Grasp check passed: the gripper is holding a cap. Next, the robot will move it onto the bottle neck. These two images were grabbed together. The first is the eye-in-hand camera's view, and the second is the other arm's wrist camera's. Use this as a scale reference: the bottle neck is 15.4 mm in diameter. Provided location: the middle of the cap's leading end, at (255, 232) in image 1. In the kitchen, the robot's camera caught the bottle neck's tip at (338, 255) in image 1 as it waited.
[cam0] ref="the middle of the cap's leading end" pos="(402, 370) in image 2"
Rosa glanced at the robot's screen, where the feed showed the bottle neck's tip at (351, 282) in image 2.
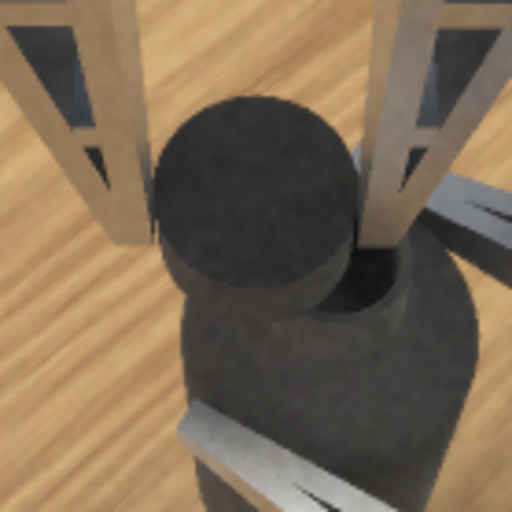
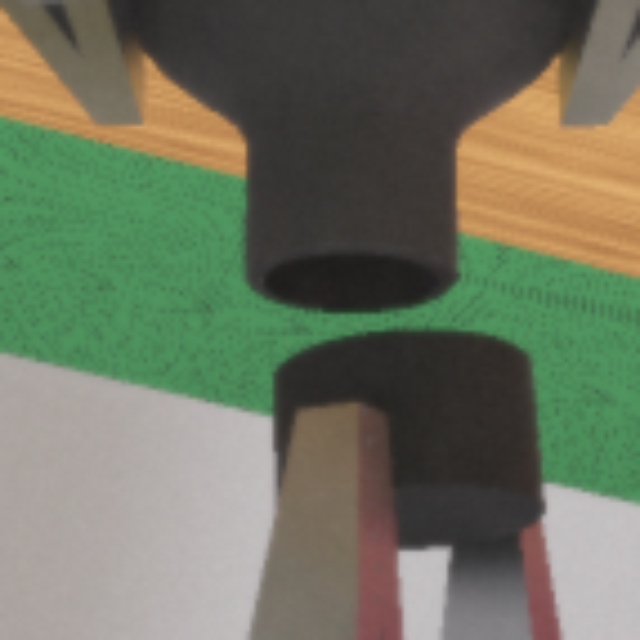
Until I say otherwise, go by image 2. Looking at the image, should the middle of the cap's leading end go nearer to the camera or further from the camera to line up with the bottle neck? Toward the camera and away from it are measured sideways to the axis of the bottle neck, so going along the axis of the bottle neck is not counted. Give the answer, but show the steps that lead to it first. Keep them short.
Image 2: leading end at (402, 370), bottle neck at (351, 282)
Image 1: leading end at (255, 232), bottle neck at (338, 255)
Let g be the gap along the axis, d the offset away from image 2's camera, and s the offset to the right in image 2
s ≈ 3.7 mm
In image 2 it looks 6.5 mm out along the axis: 0.95 g + 0.32 d = 6.5
In image 1 it looks -8.5 mm across the axis (right is positive): -0.92 d - 0.39 s = -8.5
Solving: g = 4.3 mm, d = 7.7 mm
Final answer: nearer

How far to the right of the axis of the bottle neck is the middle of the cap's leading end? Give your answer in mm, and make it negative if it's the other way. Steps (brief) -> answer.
Leading end at (402, 370), bottle neck at (351, 282)
Gap along the axis ≈ 4.3 mm
Pushed straight on, it lands at (401, 314)
Its miss has a component of 50.7 px to the right
Scale that way ≈ 13.65 px/mm
Offset = 50.7 / 13.65 = 3.7 mm
Final answer: 3.7

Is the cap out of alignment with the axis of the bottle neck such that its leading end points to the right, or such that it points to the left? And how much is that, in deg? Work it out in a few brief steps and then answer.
Leading end at (402, 370)
10 mm back along its center line: (410, 503)
If it were straight, that would be at (403, 504)
The difference has a component of 7.1 px to the right
At about 13.88 px/mm, that's 7.1 / 13.88 = 0.5 mm
Its back end leans asin(0.5 / 10) = 3° that way, so its leading end points to the left
Final answer: 3° left

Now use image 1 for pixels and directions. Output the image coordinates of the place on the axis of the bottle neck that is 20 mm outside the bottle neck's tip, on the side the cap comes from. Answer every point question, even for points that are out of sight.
(349, 167)

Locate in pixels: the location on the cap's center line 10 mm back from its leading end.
(256, 194)

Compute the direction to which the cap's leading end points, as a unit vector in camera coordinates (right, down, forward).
[-0.03, 0.36, 0.93]

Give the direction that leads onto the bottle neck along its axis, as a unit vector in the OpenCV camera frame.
[-0.03, 0.42, 0.91]

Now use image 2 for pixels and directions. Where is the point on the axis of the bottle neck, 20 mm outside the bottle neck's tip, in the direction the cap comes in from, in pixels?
(349, 564)

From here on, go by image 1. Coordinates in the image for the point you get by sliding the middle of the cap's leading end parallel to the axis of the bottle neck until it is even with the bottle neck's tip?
(255, 250)

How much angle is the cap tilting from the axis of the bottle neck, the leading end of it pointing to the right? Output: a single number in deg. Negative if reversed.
0
